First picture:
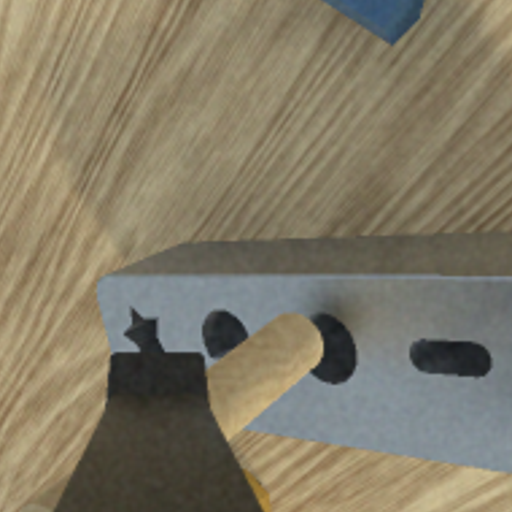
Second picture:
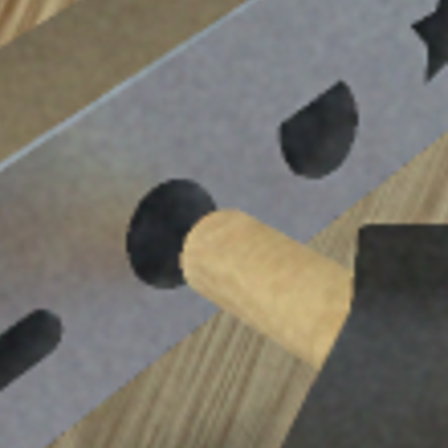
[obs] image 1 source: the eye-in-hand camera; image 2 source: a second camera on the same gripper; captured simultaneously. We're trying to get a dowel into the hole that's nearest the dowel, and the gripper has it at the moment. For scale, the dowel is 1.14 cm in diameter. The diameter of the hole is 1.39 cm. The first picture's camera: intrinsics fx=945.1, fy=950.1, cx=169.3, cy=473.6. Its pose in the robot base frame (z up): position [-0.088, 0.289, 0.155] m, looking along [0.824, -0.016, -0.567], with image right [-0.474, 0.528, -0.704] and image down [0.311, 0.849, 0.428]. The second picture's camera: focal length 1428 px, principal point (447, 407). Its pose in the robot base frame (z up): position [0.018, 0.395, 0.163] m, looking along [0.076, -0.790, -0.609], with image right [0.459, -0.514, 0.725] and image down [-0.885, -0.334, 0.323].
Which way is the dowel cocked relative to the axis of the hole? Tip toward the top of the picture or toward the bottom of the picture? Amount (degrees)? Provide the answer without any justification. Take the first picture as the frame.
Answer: 6 degrees up
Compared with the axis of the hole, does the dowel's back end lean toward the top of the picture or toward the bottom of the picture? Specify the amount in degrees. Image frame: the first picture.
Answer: 6 degrees down
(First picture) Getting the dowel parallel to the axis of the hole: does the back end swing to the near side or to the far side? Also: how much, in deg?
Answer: 6 degrees to the far side
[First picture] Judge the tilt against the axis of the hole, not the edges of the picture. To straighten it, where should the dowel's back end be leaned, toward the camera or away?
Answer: It should be leaned away from the camera.
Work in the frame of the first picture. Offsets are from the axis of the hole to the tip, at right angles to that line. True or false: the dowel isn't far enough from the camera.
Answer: False
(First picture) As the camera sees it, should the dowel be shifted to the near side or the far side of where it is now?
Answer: the near side
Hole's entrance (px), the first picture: (326, 349)
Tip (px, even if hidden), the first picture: (299, 338)
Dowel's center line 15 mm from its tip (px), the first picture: (256, 373)
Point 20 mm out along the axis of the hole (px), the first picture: (255, 390)
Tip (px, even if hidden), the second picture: (217, 250)
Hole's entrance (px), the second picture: (174, 234)
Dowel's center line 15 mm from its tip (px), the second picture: (281, 288)
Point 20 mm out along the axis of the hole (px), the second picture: (280, 278)
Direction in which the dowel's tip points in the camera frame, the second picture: [-0.61, -0.37, 0.70]
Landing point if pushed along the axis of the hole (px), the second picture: (199, 243)
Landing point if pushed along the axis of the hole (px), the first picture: (311, 331)
